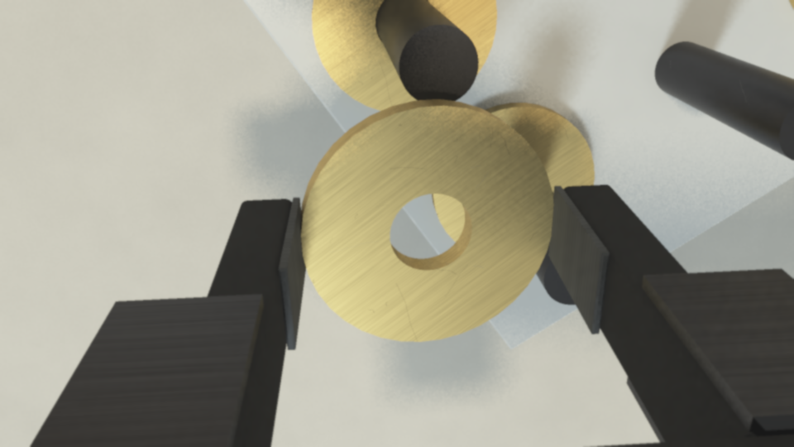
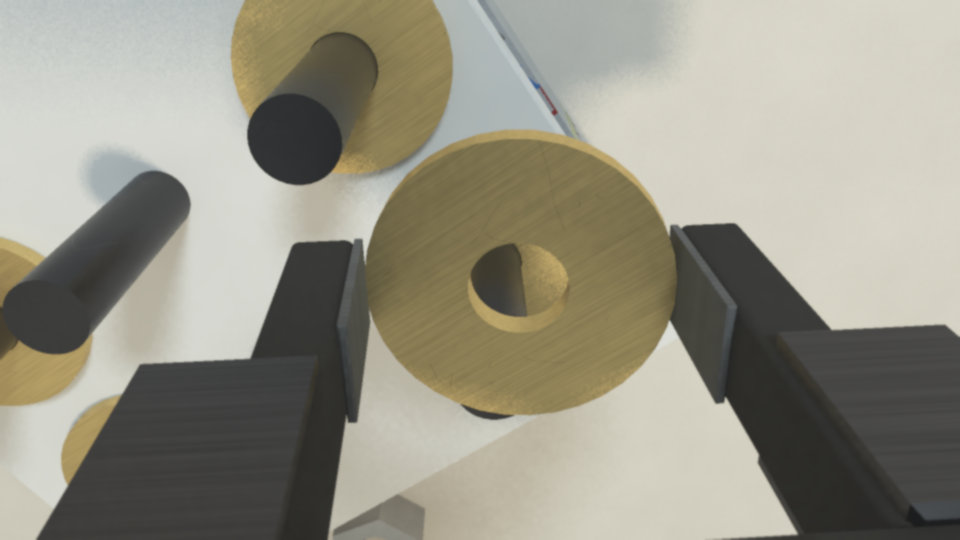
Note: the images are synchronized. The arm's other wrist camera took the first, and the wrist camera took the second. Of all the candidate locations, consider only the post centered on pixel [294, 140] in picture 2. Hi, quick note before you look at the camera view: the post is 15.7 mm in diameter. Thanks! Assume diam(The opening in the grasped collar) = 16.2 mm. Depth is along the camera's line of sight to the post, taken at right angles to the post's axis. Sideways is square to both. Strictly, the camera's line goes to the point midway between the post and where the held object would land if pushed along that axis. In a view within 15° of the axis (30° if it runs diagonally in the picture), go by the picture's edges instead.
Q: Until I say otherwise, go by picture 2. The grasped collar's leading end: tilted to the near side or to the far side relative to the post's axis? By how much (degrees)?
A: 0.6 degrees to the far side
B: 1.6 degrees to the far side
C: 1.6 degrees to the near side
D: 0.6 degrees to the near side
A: C

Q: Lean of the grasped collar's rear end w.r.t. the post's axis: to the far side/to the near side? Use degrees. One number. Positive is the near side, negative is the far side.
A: -1.6

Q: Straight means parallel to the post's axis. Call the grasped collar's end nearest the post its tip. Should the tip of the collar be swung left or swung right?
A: It should be swung left.

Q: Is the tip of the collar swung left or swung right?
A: It's swung right.

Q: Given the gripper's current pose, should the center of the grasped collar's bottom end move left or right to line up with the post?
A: left

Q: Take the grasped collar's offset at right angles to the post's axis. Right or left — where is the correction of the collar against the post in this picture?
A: Left

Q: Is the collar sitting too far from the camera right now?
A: Yes

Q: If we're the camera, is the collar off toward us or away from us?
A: away from us
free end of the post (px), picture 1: (577, 275)
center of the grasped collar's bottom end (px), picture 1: (425, 222)
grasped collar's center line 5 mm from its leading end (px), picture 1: (431, 232)
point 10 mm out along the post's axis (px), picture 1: (593, 298)
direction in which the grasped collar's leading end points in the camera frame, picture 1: [-0.18, -0.41, 0.89]
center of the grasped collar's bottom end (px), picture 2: (519, 274)
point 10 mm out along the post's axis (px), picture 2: (281, 159)
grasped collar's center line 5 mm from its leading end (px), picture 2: (518, 288)
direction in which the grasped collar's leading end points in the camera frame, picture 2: [0.07, -0.45, 0.89]
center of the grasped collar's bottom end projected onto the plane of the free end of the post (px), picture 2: (516, 250)
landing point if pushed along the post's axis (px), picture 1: (418, 203)

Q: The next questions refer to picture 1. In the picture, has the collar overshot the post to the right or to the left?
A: It has overshot to the left.
